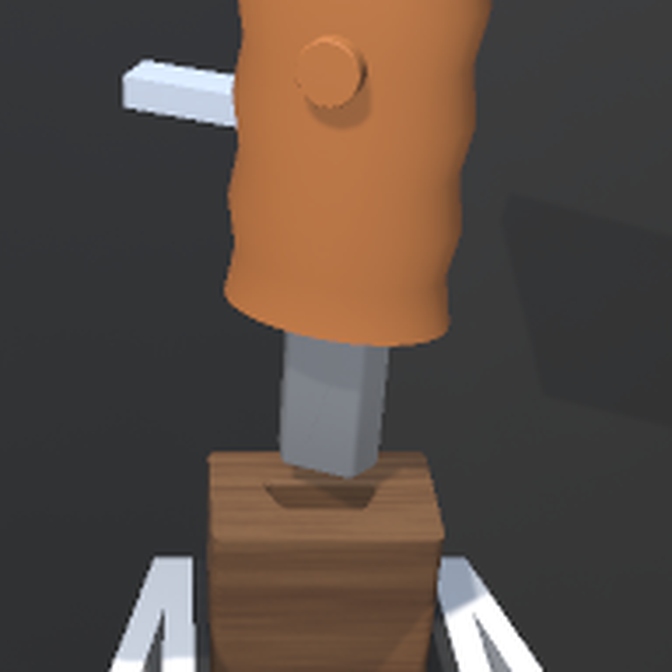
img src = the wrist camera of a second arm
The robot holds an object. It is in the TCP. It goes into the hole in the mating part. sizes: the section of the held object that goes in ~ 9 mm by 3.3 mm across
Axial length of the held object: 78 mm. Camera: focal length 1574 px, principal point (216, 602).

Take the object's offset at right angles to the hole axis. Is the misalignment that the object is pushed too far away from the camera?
Yes
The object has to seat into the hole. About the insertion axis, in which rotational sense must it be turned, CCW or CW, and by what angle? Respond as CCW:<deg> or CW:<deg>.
CCW:23.6
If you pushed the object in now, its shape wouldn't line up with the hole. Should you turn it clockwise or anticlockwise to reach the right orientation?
Turn it anticlockwise.
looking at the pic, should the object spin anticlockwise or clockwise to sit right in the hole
anticlockwise
